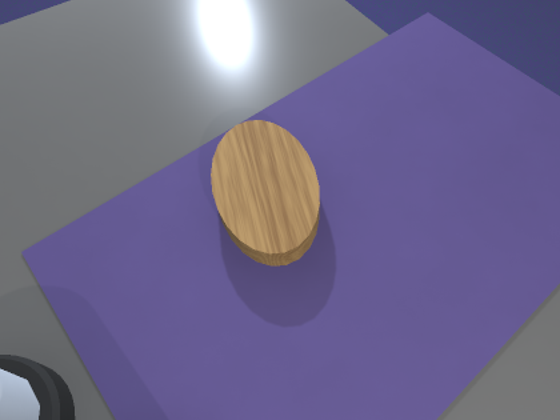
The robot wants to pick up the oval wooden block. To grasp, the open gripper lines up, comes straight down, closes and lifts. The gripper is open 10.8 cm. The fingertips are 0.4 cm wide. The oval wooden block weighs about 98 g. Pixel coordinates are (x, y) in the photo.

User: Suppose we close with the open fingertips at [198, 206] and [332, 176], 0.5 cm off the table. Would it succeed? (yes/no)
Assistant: yes
